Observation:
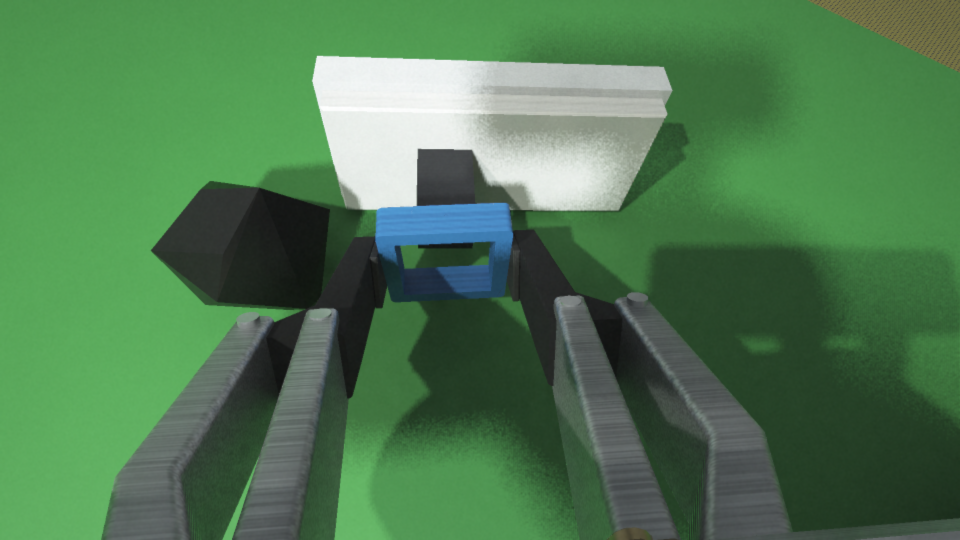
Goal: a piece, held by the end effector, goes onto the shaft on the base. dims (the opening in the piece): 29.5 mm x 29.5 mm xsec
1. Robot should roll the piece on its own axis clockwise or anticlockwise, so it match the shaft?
clockwise
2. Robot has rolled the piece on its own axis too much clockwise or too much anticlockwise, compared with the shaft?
anticlockwise
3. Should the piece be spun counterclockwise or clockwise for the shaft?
Clockwise
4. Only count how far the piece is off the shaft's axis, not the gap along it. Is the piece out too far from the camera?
No
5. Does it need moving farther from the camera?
Yes.
